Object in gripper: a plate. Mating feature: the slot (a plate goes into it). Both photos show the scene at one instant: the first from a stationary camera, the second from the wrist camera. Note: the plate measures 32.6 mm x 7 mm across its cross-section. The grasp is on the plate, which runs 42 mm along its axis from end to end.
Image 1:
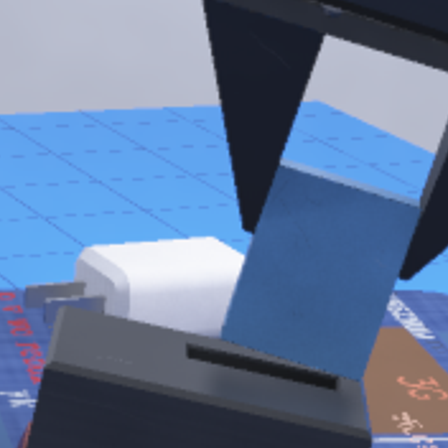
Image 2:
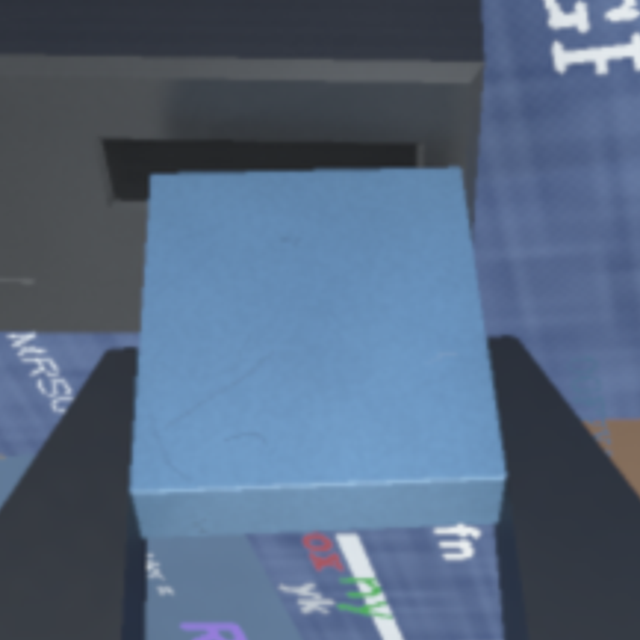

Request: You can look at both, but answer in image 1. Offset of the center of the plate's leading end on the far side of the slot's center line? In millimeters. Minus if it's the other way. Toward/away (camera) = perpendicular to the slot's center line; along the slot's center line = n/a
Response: 1
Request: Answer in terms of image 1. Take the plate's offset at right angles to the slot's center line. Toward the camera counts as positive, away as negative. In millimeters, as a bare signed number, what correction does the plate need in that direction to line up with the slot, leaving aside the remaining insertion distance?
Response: 1
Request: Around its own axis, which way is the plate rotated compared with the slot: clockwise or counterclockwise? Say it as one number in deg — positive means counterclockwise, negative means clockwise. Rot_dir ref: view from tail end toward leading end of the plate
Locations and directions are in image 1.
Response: -1
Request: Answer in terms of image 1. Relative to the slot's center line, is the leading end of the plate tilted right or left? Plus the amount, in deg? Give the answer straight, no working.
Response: left, 4°
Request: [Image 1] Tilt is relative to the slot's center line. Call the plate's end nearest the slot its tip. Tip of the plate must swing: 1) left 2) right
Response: 2
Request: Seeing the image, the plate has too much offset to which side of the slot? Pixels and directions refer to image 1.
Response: The right
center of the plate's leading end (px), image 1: (290, 356)
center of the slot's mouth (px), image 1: (263, 367)
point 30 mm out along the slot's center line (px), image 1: (294, 241)
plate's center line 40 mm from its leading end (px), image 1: (346, 190)
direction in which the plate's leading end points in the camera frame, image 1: [-0.29, 0.92, 0.24]
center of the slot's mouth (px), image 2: (262, 176)
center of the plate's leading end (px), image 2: (308, 196)
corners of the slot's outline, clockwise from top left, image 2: (100, 143), (417, 147), (416, 208), (113, 204)
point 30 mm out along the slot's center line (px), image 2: (240, 381)
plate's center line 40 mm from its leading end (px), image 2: (320, 492)
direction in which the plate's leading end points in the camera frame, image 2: [-0.08, -0.81, 0.59]
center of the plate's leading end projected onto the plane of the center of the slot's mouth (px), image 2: (309, 173)
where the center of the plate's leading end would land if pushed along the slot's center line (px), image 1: (286, 371)
